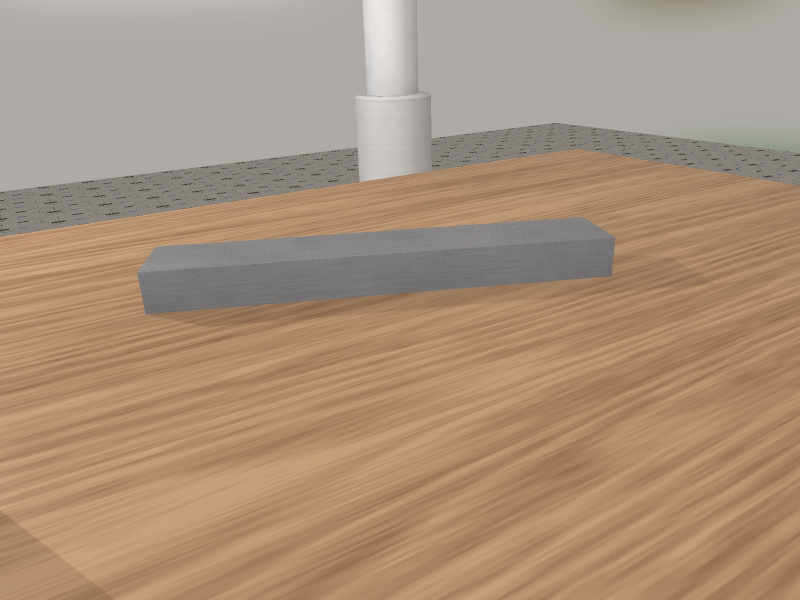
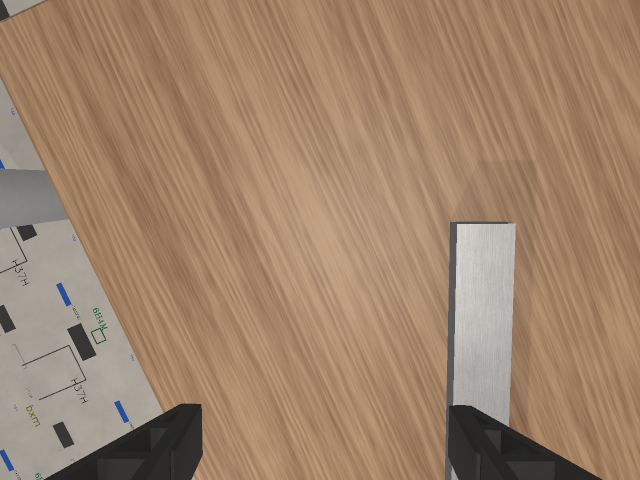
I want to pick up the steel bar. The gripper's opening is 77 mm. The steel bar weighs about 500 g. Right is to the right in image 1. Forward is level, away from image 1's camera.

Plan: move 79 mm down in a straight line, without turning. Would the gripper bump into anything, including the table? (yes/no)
no
